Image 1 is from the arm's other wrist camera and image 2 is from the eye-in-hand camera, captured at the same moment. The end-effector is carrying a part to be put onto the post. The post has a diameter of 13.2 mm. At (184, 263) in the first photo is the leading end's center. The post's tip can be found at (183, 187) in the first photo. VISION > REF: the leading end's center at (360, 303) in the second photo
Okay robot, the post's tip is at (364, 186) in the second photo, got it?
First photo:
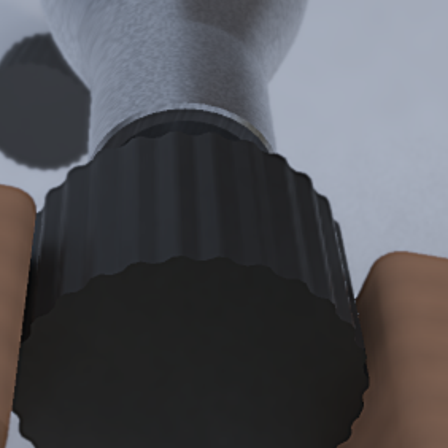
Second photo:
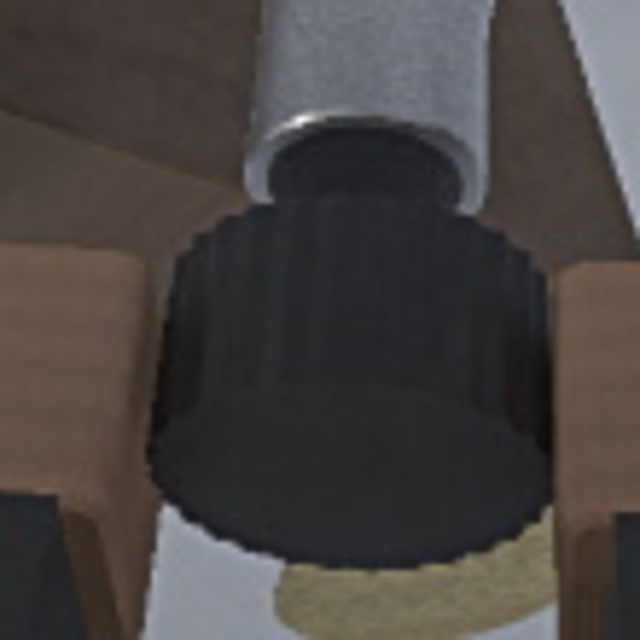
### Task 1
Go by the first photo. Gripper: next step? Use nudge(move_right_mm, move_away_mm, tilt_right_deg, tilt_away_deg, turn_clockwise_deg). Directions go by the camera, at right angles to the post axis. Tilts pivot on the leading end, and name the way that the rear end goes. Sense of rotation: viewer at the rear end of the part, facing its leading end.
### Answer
nudge(0.2, 0.0, 0, 0, 0)
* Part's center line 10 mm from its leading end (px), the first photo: (189, 378)
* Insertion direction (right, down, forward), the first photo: [-0.05, -0.60, 0.79]
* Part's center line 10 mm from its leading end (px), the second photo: (351, 462)
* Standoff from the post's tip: 8 mm
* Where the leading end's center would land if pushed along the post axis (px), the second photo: (367, 186)
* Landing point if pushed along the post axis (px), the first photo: (181, 187)
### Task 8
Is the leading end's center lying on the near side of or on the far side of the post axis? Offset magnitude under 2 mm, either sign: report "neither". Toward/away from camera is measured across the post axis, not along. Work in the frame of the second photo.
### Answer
neither
